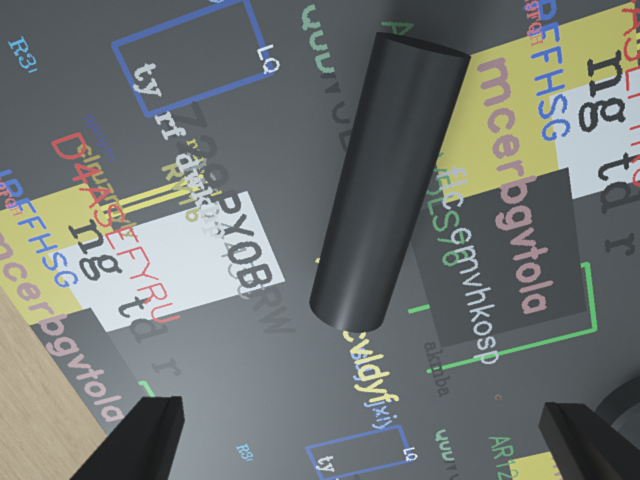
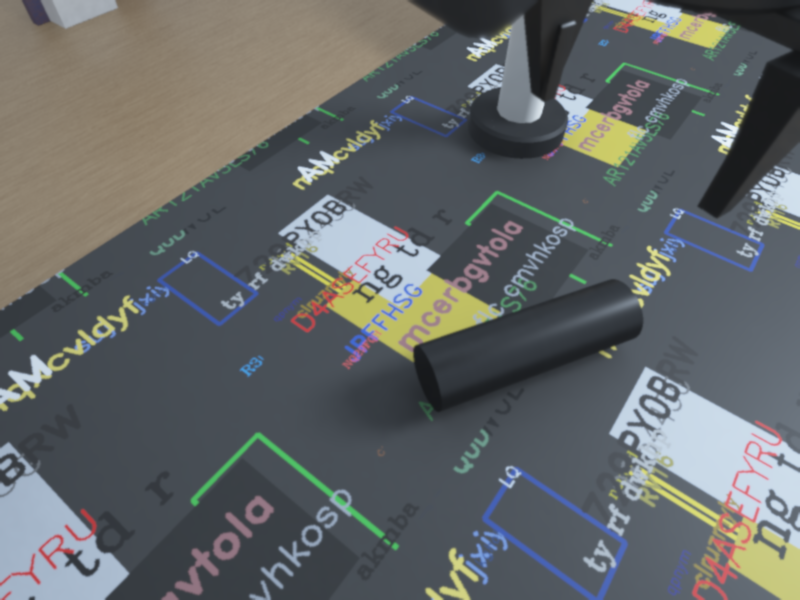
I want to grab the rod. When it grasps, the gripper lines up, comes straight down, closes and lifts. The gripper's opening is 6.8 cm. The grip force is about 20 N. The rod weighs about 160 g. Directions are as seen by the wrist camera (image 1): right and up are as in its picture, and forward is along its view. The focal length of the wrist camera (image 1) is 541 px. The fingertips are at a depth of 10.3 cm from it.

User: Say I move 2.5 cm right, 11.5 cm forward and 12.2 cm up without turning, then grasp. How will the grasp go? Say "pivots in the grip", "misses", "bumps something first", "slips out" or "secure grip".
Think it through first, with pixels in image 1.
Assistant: Open fingertips: (318, 17) and (486, 21)
Their height above the table: 2.5 cm
Way in: clear.
Between the pads: nothing. They close 0.3 cm to the side of it.
Answer: misses

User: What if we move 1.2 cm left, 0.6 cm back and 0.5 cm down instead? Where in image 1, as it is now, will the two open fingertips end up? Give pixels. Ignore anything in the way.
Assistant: (108, 446) and (487, 452)

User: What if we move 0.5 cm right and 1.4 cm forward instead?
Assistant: (224, 386) and (538, 391)

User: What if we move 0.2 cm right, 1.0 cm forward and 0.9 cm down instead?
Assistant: (206, 434) and (531, 439)

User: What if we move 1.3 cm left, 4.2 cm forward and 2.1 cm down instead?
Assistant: (175, 436) and (429, 440)

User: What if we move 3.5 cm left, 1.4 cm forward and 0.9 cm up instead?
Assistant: (37, 347) and (350, 352)

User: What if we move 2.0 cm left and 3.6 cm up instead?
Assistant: (80, 218) and (437, 225)
